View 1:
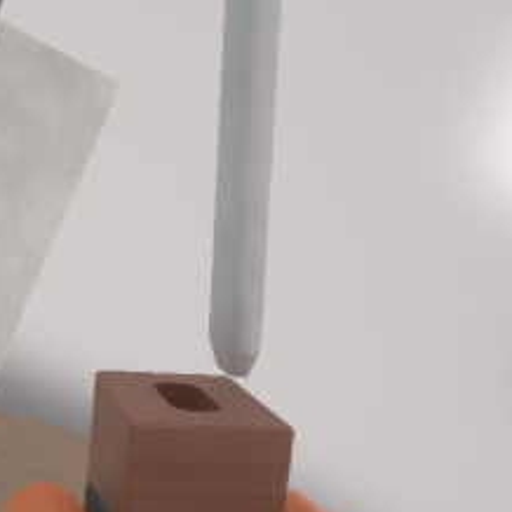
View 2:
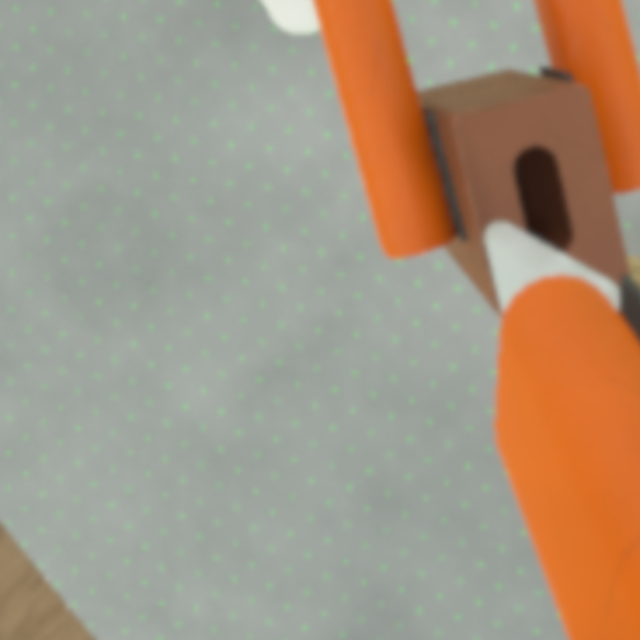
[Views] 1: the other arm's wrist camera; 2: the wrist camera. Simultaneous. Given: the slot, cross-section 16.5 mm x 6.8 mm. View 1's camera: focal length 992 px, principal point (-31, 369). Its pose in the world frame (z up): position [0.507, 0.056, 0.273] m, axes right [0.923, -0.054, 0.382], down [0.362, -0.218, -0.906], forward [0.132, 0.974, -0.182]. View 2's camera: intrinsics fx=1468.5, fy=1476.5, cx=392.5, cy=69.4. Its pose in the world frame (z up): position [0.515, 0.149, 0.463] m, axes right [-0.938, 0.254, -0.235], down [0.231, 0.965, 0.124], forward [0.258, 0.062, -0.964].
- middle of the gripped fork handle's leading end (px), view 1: (232, 371)
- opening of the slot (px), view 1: (185, 396)
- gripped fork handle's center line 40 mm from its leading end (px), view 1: (247, 82)
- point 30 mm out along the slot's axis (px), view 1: (207, 173)
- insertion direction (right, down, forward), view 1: [-0.05, 0.98, 0.22]
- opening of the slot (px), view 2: (543, 201)
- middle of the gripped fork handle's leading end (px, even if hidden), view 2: (502, 266)
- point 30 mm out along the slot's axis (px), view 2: (590, 232)
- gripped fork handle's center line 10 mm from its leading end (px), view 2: (518, 277)
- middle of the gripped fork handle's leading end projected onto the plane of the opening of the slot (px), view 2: (499, 263)
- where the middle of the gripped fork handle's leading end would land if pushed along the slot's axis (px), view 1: (230, 386)
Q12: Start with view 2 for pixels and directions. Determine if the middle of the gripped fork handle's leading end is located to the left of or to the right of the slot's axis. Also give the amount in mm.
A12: left, 6.4 mm
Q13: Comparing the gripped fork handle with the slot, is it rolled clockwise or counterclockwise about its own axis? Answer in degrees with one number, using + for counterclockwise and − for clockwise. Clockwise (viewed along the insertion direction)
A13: 0
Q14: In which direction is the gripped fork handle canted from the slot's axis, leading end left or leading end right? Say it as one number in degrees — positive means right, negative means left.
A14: -3
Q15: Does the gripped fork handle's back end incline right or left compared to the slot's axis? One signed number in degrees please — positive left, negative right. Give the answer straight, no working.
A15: -3
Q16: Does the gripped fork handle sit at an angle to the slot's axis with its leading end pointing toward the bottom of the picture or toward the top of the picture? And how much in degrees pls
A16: down, 1 deg
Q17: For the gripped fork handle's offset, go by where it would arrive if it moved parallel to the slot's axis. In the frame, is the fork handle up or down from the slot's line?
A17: It's down from the line in the frame.
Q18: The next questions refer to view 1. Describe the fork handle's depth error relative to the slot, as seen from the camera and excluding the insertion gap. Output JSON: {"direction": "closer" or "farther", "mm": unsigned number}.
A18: {"direction": "farther", "mm": 9.1}
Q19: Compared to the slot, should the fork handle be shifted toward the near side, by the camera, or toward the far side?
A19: Toward the near side, 9.1 mm.
